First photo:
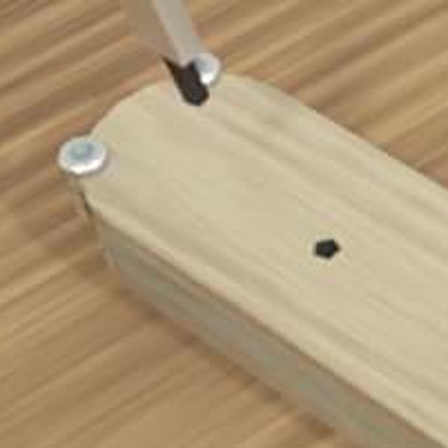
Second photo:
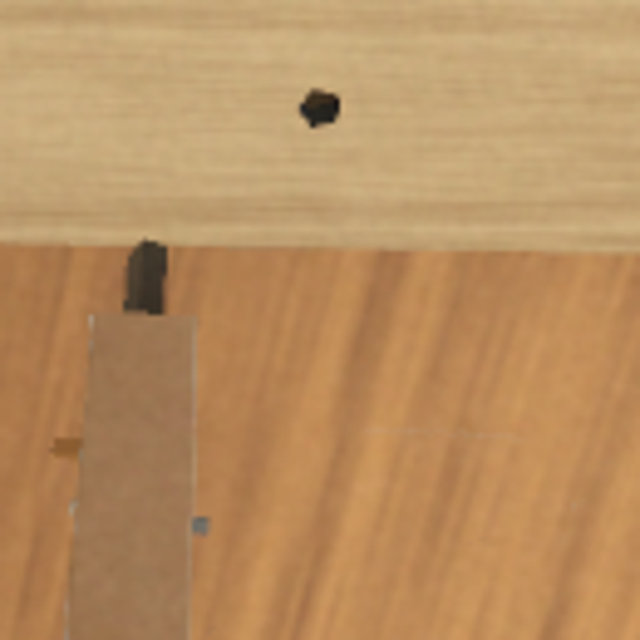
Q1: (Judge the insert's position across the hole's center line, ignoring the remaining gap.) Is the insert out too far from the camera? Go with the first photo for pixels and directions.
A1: Yes
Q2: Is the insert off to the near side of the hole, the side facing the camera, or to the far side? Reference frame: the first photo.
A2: far
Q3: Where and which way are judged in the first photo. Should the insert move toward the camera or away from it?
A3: toward
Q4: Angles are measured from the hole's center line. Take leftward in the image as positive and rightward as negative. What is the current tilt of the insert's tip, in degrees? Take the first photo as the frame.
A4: -8°
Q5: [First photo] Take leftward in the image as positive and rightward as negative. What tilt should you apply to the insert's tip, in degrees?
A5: 8°
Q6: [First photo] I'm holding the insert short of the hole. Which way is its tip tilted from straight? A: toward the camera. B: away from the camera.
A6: B
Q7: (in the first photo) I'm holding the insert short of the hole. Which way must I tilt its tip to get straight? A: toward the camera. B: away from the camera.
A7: A
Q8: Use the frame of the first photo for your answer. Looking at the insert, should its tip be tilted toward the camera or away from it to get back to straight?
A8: toward
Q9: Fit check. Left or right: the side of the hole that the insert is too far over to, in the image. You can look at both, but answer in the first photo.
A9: Left
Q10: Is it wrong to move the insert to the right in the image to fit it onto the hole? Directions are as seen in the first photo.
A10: No
